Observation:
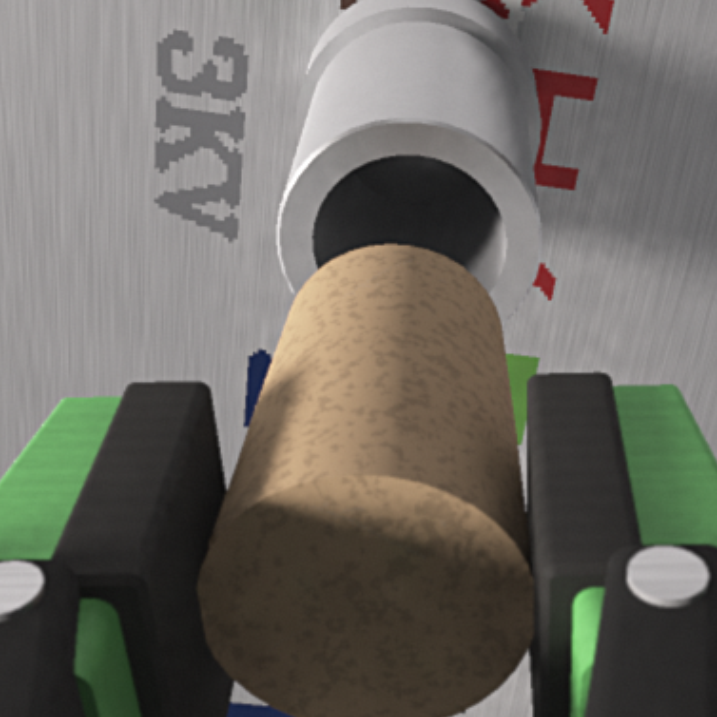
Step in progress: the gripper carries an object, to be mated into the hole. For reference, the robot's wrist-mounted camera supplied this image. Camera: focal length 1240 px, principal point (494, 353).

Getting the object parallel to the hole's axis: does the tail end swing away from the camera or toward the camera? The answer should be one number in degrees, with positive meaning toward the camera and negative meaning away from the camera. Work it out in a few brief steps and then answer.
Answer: If it were straight, the object would be seen about 31° from end-on
It's seen about 31° from end-on
Its tail end leans 31 - 31 = 0°
=> 0
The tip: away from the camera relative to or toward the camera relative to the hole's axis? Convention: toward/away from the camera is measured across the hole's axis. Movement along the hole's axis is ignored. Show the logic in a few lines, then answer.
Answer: Tip at (395, 342), hole at (409, 245)
Gap along the axis ≈ 30.9 mm
Pushed straight in, it lands at (406, 209)
Its miss has a component of 36.0 px toward the camera
Scale that way ≈ 7.62 px/mm
Offset = 36.0 / 7.62 = 4.7 mm
=> Toward
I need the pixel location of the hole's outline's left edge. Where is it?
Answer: (312, 237)
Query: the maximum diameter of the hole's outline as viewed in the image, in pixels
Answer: 194 px
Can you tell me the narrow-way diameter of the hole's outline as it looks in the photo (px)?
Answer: 173 px
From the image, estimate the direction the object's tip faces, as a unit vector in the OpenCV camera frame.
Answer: [-0.02, -0.51, 0.86]
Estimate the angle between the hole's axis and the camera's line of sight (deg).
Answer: 26 deg
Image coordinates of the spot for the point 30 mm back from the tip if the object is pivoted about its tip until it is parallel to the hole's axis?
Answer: (377, 542)
